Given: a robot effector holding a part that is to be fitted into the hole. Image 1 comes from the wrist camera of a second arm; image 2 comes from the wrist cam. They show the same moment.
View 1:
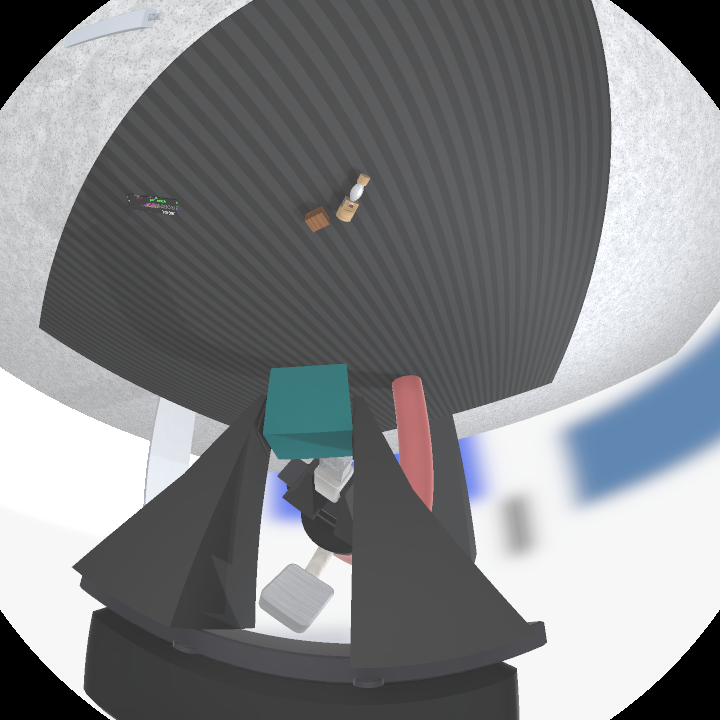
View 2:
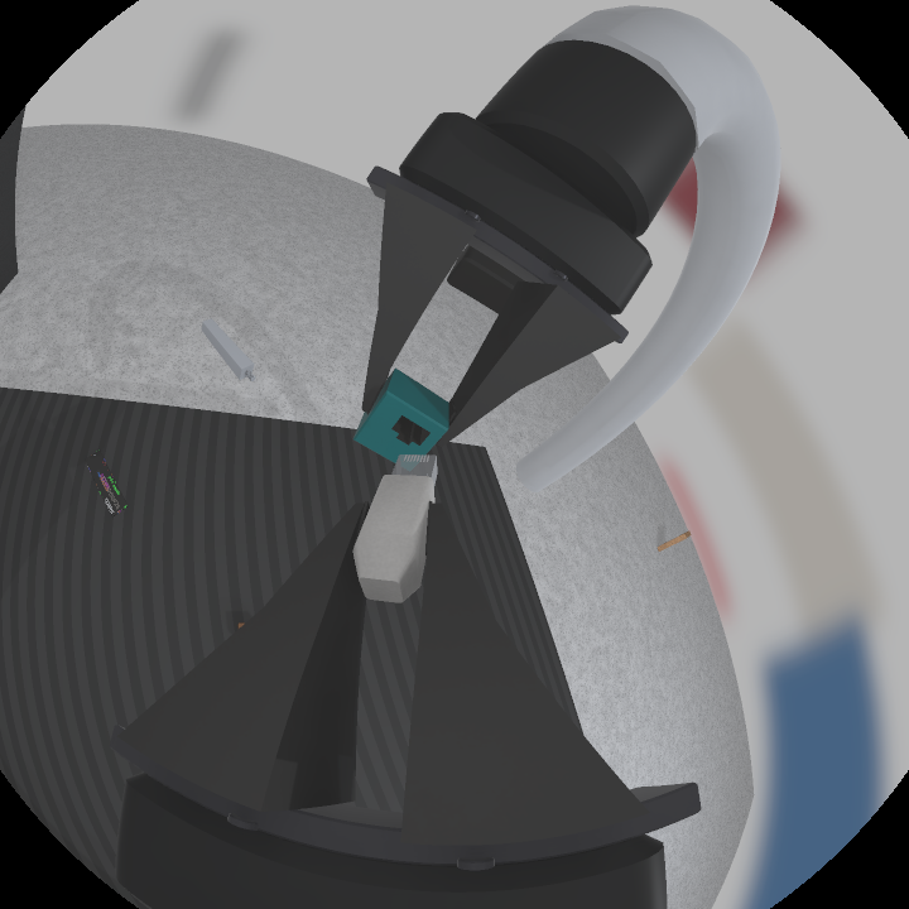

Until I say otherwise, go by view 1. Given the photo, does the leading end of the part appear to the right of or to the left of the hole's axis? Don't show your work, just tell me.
Right
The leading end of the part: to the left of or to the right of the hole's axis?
Right
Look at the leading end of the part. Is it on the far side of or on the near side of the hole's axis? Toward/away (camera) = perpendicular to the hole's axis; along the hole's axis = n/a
Near side
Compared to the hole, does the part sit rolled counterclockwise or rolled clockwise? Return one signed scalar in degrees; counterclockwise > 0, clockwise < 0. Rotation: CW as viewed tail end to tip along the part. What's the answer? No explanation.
39
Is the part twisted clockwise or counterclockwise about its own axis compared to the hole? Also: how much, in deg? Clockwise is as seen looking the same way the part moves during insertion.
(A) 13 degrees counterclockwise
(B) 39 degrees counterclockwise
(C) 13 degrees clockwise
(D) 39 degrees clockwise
B
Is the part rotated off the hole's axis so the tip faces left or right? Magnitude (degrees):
Right, 7 degrees
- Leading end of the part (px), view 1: [336, 457]
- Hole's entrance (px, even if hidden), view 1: [321, 437]
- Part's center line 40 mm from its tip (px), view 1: [331, 485]
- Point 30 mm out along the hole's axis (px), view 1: [328, 466]
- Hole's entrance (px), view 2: [411, 430]
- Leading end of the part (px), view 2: [418, 463]
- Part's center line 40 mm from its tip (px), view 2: [389, 562]
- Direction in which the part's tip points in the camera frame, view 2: [0.09, -0.54, 0.84]
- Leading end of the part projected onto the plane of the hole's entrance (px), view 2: [422, 434]
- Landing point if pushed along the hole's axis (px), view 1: [333, 440]
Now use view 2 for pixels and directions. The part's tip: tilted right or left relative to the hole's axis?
Right
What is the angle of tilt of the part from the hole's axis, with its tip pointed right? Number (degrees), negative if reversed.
6
